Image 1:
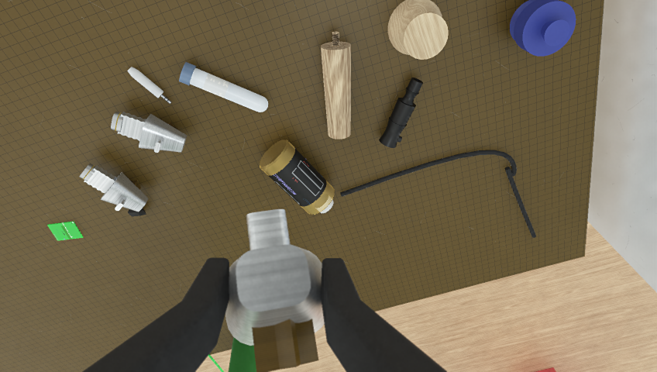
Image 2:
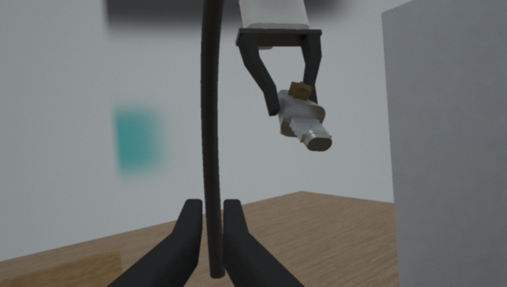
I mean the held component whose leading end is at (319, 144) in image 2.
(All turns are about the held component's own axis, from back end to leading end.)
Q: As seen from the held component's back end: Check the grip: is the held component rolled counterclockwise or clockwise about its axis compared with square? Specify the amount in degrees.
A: 9.1° counterclockwise
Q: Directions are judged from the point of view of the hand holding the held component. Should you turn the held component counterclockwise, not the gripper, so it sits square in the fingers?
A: no
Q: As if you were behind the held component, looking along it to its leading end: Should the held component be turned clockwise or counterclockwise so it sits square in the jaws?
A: clockwise
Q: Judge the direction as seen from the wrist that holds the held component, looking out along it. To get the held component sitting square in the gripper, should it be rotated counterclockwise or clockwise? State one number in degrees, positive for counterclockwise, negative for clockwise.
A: -9.1
